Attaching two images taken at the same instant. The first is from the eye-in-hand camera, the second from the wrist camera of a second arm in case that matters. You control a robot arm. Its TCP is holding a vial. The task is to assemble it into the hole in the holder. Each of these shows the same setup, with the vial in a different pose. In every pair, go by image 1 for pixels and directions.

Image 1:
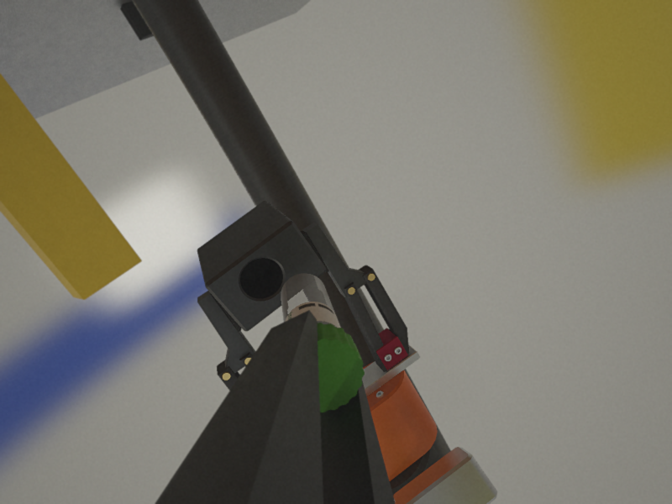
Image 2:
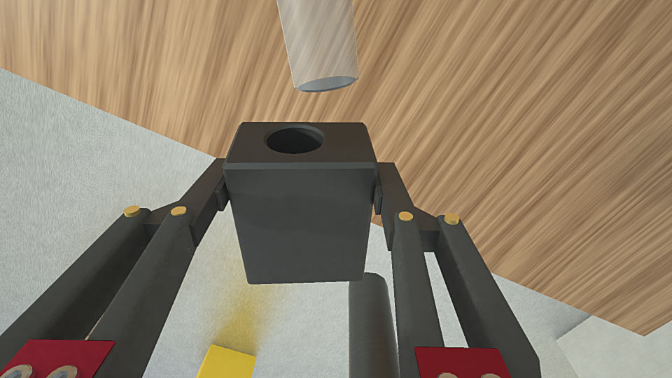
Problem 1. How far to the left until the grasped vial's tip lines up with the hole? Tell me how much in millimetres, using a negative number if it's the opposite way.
15.5

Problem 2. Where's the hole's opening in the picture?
(262, 279)

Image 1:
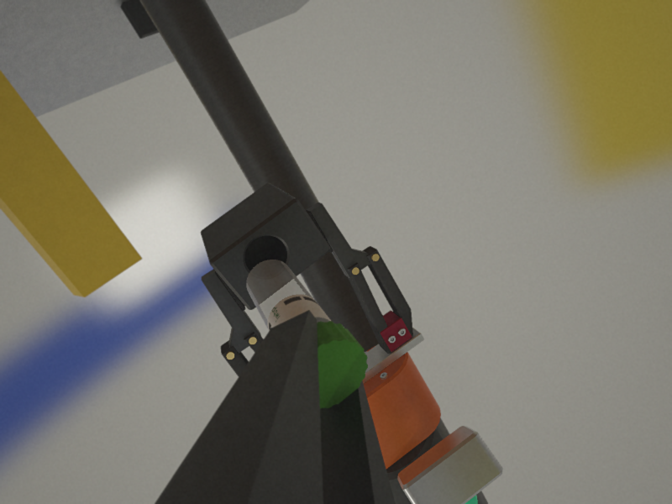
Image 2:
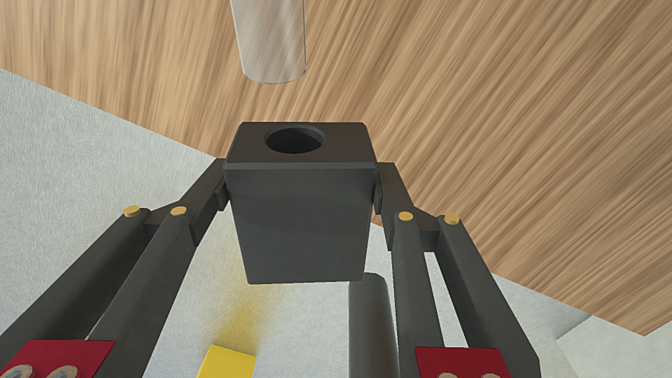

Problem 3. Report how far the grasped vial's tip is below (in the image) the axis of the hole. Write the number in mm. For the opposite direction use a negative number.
3.2

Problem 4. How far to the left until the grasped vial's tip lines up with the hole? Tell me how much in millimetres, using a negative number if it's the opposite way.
-4.8

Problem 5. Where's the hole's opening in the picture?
(266, 257)

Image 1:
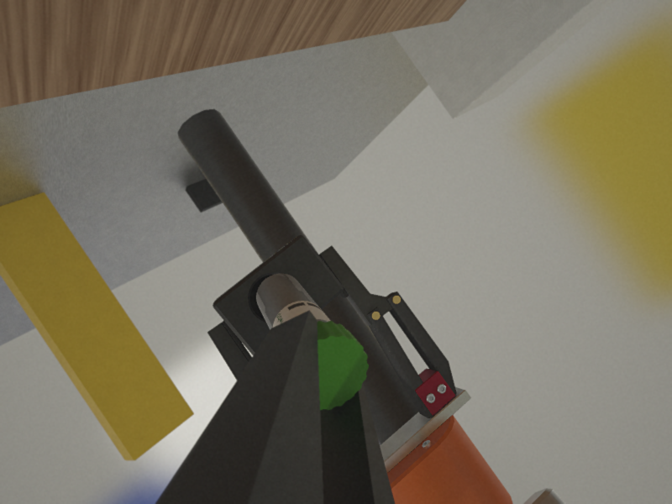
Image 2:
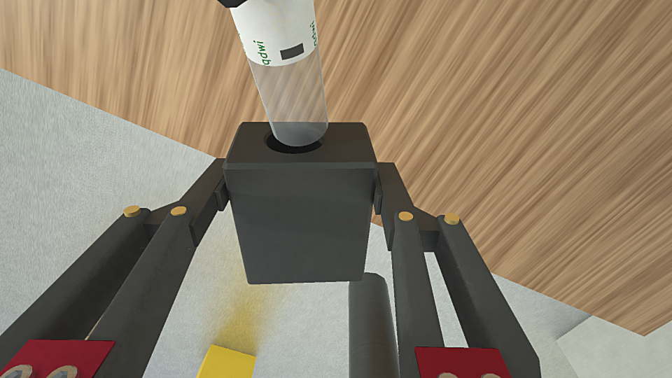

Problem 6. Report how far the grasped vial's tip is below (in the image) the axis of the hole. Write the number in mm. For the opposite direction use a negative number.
-1.7

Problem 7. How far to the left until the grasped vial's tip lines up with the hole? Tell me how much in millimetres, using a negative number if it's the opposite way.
1.9

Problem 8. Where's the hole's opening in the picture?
(273, 297)

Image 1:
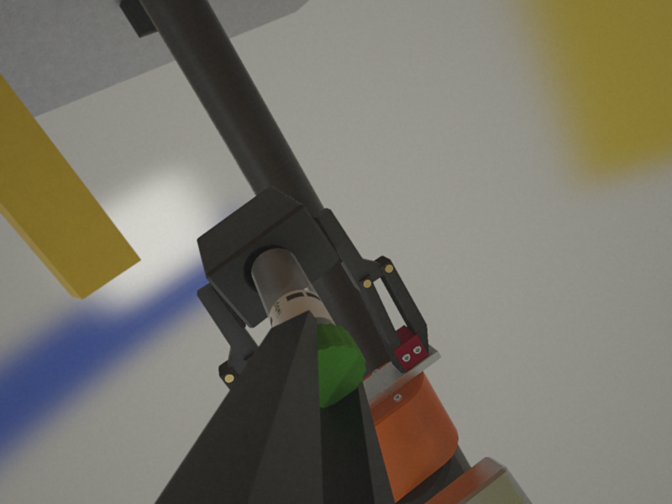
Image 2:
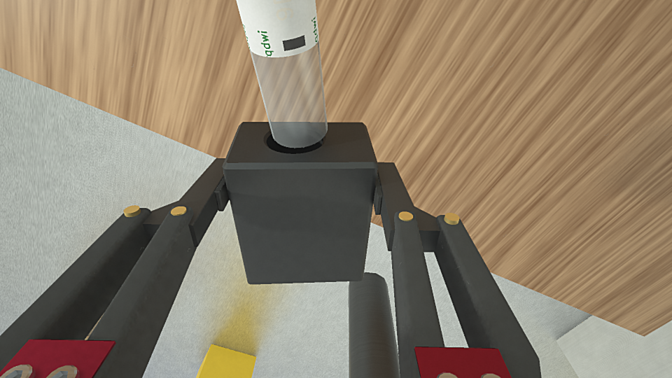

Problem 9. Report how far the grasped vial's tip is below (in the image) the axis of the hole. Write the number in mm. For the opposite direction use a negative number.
-1.5

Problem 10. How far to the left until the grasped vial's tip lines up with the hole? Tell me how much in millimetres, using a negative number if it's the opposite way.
1.7

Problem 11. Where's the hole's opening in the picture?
(269, 269)

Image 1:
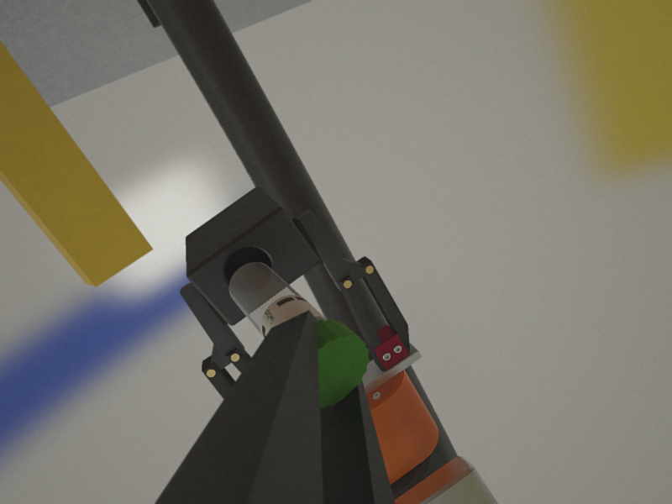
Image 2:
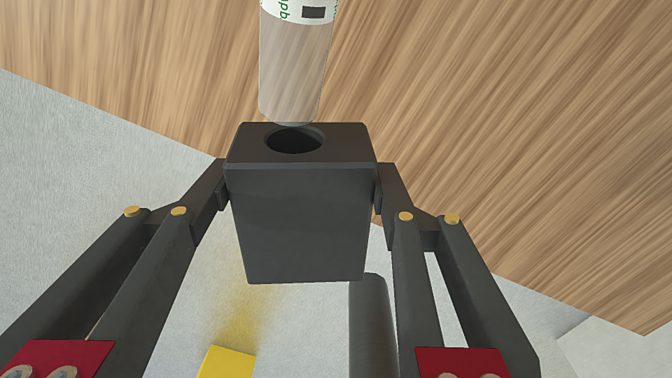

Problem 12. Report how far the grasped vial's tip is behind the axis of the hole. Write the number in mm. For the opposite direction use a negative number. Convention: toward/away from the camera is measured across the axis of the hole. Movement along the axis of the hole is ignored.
1.7

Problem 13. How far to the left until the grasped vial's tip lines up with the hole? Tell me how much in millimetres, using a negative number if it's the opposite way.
-1.4

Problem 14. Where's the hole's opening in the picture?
(249, 269)
